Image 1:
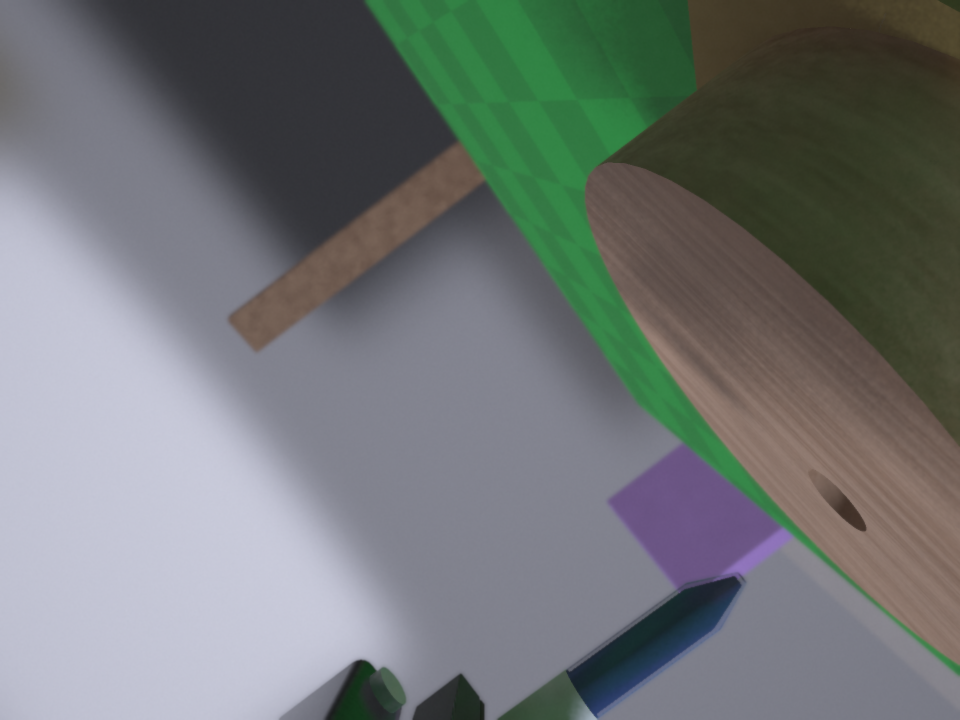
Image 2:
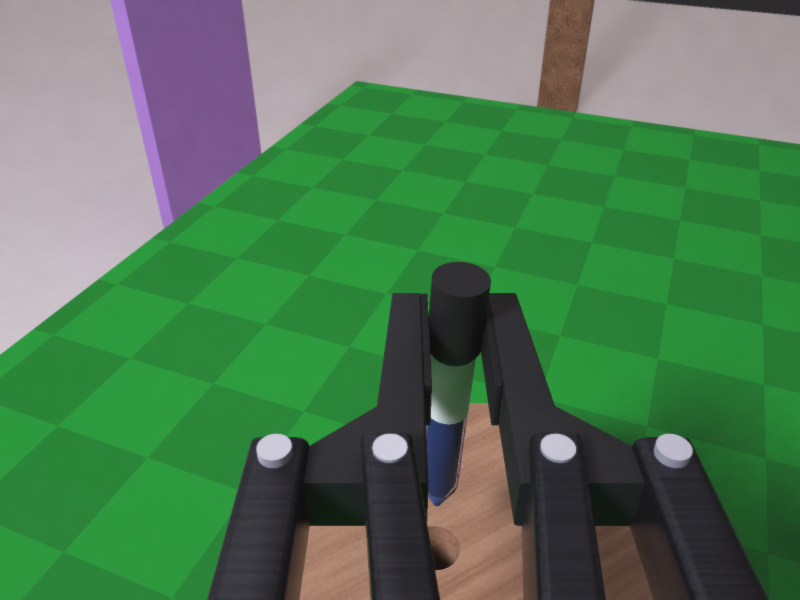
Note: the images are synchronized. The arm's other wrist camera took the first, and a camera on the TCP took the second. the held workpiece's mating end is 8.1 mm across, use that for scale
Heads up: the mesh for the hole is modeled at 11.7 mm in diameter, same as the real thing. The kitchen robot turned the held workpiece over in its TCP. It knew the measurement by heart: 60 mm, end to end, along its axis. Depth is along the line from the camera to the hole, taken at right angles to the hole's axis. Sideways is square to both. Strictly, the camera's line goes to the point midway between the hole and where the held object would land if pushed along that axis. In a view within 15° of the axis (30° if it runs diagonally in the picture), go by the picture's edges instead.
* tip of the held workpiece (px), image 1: [742, 577]
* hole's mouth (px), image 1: [836, 499]
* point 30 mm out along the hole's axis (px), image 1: [678, 620]
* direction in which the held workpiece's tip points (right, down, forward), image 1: [0.82, -0.58, 0.02]
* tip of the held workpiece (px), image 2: [436, 502]
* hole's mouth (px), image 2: [434, 547]
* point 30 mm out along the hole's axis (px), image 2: [439, 462]
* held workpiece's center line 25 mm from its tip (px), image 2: [445, 423]
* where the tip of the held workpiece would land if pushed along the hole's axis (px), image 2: [434, 552]
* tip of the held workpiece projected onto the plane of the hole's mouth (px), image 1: [841, 502]
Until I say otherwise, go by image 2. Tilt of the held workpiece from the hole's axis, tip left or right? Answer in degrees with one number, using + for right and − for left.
-2
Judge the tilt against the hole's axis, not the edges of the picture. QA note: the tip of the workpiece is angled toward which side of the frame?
Left
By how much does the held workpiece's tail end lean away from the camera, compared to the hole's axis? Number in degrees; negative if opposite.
-1
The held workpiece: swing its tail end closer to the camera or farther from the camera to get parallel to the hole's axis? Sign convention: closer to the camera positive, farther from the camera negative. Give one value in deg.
-1
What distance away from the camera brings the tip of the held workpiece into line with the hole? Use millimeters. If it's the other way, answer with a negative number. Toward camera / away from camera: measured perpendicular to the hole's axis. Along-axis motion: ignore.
1.3
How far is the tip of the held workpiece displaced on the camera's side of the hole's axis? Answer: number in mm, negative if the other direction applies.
1.3
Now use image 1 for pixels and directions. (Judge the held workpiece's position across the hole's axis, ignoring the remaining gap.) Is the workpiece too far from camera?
No
